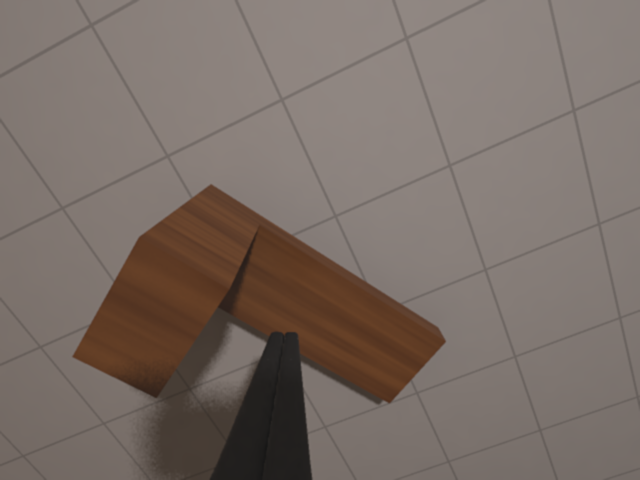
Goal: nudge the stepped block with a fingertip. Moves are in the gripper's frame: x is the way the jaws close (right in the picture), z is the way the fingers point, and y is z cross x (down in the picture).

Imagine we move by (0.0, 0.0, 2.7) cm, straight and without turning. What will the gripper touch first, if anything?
Nothing
